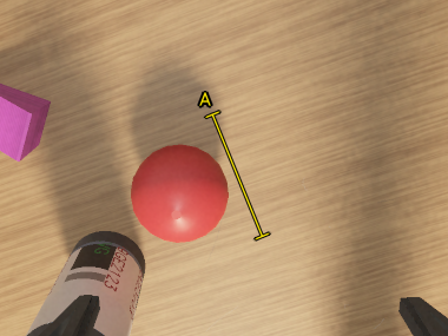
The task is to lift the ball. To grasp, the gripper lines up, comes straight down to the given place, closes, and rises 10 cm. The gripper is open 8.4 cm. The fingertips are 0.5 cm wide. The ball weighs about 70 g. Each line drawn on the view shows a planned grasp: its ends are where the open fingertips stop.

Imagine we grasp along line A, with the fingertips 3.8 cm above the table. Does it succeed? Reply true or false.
false
